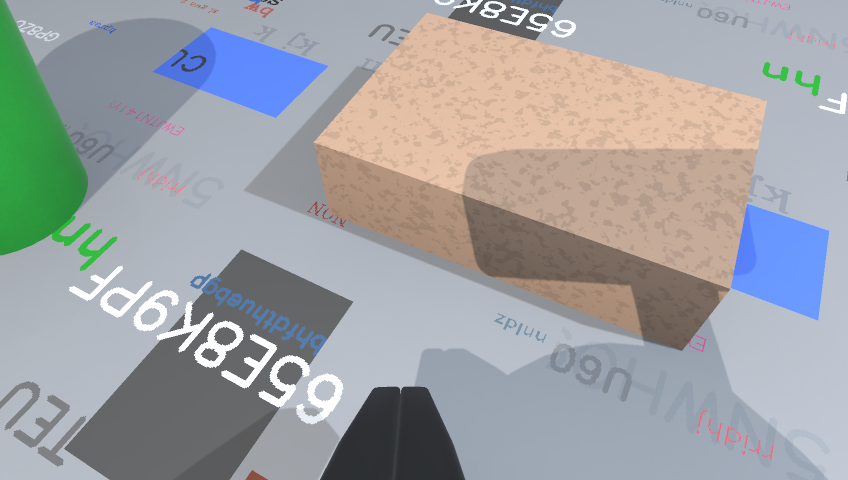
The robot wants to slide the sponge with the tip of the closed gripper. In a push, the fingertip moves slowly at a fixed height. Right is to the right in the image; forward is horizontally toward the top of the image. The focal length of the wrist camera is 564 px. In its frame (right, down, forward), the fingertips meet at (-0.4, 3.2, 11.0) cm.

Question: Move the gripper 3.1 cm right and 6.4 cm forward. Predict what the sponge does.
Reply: It slides along with almost no turn.

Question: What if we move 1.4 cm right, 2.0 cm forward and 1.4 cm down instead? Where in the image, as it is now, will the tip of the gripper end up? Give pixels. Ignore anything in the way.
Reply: (464, 339)

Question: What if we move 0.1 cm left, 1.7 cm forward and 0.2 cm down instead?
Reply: (397, 330)
